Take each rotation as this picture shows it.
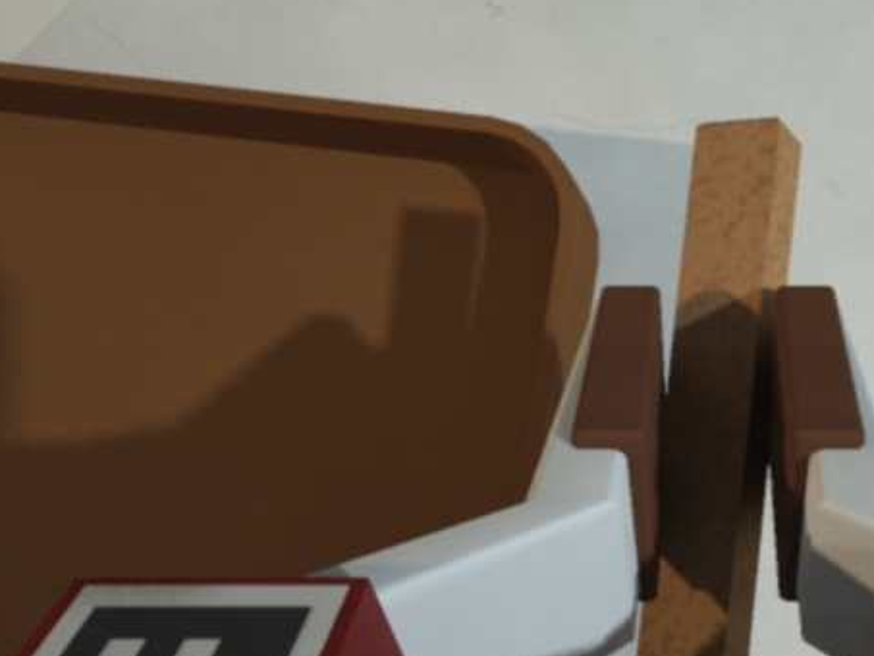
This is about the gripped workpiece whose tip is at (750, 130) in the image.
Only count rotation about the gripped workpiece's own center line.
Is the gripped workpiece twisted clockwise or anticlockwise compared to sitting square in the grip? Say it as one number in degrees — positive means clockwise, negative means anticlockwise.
-25
